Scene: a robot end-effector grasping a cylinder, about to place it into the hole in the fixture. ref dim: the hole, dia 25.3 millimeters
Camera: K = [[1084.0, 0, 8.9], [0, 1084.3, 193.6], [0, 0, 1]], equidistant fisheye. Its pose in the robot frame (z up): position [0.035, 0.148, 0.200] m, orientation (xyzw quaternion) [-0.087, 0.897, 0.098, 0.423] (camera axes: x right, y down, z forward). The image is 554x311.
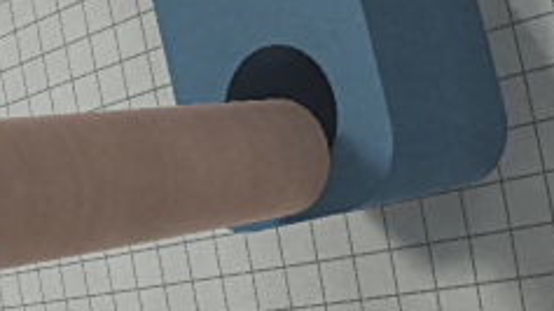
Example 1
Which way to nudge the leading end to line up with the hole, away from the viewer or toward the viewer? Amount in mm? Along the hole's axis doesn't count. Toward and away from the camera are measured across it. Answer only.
0.3 mm away
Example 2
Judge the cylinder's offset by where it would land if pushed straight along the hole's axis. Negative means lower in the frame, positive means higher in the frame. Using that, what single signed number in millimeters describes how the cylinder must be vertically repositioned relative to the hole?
+7.3 mm
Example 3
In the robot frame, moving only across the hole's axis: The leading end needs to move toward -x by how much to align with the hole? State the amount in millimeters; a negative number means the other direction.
-2.4
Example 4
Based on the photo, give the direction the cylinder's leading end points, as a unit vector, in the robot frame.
[0.00, 0.00, -1.00]
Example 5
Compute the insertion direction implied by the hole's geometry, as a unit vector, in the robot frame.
[0.00, 0.00, -1.00]
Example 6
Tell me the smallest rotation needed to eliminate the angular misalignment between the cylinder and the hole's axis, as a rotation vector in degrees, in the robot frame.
[0, 0, 0]
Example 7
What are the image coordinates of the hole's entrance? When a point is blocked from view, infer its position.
(278, 116)
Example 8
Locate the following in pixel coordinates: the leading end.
(281, 157)
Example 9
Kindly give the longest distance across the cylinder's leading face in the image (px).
116
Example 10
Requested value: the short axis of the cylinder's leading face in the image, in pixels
91
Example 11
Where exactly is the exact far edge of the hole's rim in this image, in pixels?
(224, 122)
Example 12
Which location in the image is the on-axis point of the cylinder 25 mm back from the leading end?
(187, 169)
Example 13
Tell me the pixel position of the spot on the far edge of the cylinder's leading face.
(237, 161)
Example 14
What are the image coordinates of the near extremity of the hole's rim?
(337, 108)
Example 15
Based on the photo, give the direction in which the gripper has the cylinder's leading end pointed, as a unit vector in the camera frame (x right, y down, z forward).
[0.78, -0.10, 0.62]
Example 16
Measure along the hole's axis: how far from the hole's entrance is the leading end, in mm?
0.9 mm
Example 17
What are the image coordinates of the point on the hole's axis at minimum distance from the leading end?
(275, 116)
